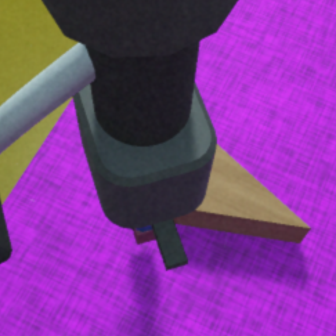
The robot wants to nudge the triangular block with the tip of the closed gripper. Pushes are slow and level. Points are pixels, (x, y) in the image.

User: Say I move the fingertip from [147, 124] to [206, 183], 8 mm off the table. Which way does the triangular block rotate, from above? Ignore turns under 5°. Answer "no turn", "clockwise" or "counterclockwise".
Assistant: no turn
